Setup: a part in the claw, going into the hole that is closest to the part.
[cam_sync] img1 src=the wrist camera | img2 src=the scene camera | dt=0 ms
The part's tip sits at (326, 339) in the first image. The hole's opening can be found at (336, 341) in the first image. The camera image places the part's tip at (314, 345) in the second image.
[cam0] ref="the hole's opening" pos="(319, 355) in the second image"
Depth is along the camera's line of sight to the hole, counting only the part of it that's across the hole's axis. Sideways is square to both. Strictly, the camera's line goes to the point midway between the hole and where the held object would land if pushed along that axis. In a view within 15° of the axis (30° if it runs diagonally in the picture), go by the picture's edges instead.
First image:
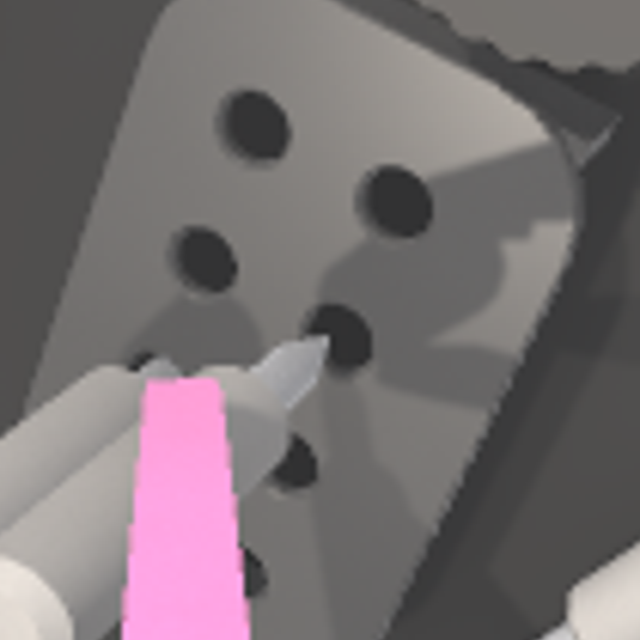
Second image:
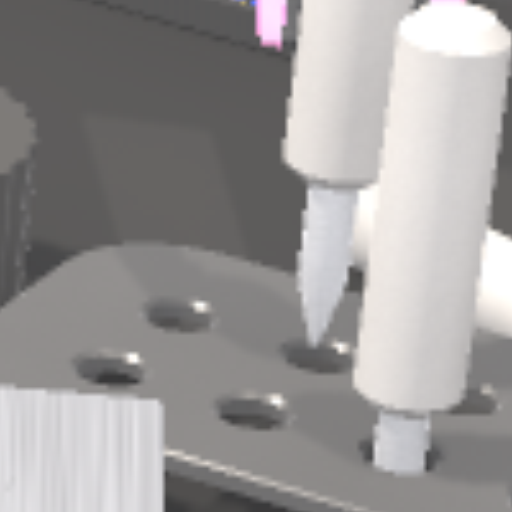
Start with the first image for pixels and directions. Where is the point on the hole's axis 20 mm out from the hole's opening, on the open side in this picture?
(261, 410)
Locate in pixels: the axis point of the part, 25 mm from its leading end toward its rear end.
(227, 428)
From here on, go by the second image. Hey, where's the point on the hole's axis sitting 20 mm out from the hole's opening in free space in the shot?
(338, 199)
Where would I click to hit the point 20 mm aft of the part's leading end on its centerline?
(334, 188)
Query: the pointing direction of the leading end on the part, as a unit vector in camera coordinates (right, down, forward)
[-0.11, 0.88, 0.46]
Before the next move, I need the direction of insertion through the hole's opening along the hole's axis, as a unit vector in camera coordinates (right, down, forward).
[-0.11, 0.88, 0.46]
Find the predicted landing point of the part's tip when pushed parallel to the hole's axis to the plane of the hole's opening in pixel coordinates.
(312, 356)
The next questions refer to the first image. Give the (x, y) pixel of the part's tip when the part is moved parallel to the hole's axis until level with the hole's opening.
(331, 334)
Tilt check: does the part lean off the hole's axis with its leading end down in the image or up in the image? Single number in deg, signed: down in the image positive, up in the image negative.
-0.2
